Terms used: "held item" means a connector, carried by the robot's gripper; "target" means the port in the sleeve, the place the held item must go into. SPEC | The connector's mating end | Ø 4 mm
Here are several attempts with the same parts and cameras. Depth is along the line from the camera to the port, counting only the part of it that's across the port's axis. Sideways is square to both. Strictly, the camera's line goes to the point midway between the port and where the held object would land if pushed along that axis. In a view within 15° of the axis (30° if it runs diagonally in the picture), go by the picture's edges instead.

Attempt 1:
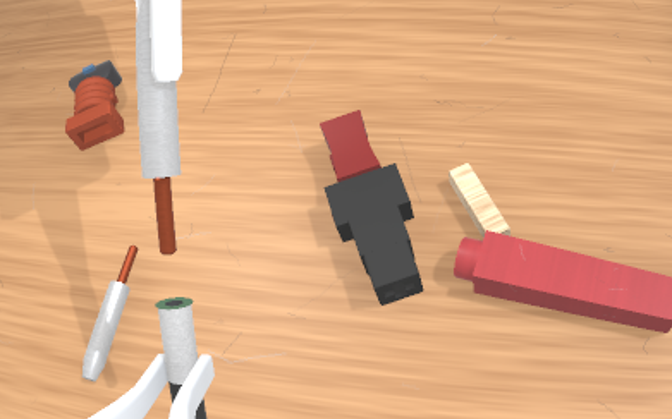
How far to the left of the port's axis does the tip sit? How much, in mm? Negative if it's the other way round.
0
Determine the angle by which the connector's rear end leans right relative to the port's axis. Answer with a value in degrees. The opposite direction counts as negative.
0.0
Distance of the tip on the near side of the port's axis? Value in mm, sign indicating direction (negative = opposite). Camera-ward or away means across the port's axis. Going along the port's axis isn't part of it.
0
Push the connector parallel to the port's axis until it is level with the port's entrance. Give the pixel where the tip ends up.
[174, 303]

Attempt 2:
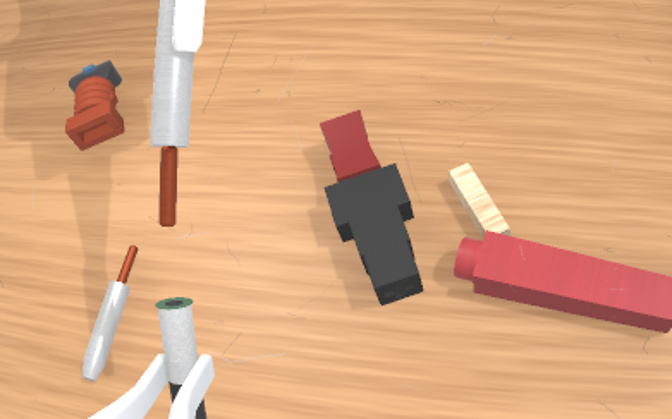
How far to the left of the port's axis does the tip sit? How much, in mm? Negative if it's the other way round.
0
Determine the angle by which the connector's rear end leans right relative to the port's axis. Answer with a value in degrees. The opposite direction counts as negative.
+5.9
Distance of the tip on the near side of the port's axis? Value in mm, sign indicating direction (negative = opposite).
+1
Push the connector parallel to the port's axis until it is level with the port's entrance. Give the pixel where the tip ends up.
[175, 304]

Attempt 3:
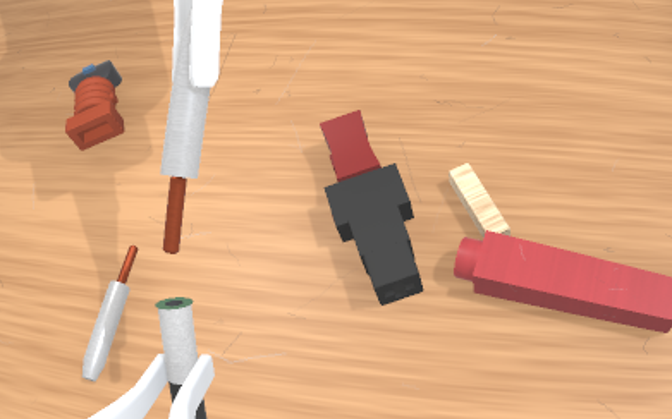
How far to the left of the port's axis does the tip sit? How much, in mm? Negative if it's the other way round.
-1
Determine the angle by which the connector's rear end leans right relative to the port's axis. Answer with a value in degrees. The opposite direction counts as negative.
+11.3
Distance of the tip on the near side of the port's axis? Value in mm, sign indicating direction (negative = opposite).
-3
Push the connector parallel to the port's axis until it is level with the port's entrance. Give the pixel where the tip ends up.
[175, 299]

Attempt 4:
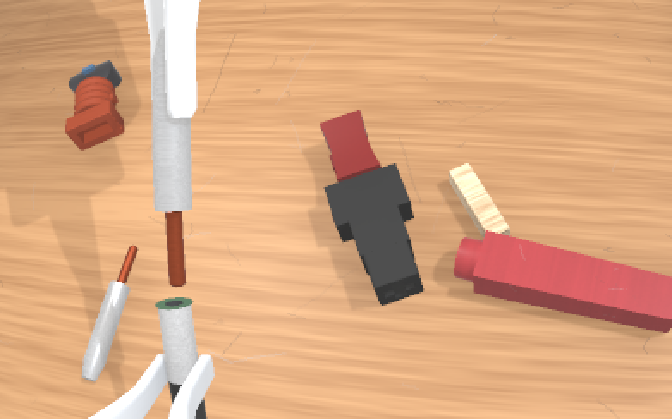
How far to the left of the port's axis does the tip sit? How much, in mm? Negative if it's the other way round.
-1
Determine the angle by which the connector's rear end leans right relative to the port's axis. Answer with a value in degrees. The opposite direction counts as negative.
+2.4
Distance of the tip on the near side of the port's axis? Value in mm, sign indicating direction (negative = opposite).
-1
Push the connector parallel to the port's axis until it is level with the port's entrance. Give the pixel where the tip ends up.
[179, 301]

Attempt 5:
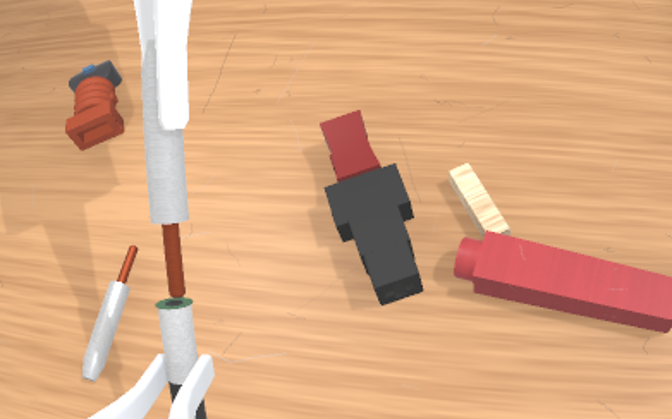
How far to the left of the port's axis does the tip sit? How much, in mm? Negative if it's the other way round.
-1
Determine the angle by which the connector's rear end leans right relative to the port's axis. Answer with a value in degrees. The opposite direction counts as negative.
0.0
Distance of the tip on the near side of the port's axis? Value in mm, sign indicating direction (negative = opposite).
0
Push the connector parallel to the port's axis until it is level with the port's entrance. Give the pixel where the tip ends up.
[178, 302]

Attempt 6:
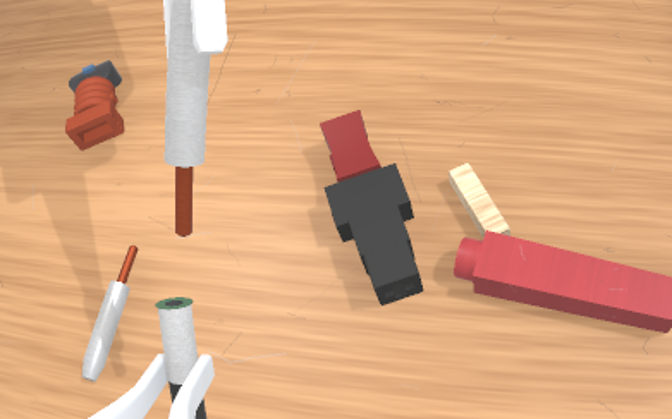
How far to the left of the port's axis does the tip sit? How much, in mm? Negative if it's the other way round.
-4
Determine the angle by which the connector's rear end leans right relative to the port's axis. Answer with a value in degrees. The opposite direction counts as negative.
+4.5
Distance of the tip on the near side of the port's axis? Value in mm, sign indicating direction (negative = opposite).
-1
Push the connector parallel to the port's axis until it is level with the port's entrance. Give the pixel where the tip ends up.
[190, 300]

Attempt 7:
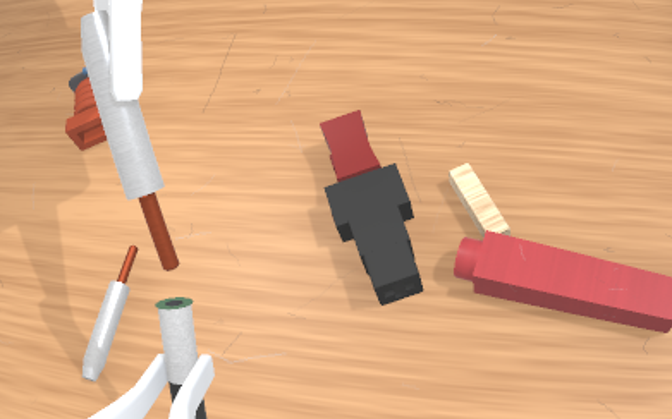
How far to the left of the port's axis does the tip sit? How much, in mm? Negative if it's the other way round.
0
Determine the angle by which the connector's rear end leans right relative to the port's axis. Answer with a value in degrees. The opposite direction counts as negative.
-13.9
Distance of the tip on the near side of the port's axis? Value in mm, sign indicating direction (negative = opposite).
+4
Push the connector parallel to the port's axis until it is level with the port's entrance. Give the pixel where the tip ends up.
[176, 308]

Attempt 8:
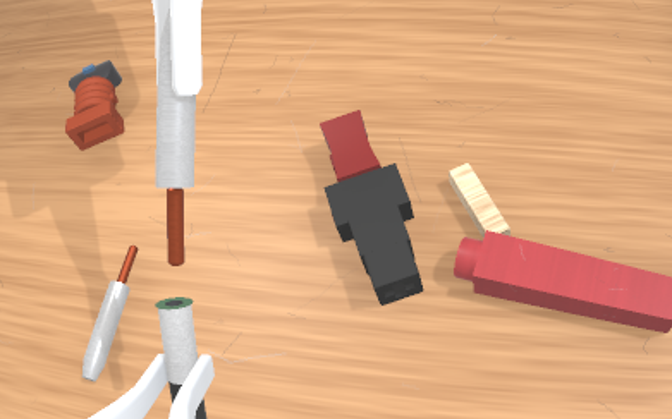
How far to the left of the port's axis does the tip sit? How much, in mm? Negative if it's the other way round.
-2
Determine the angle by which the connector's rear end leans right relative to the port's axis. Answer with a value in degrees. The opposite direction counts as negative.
+4.3
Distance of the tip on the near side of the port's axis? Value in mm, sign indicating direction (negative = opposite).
0
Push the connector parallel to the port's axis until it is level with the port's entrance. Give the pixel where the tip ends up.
[180, 302]
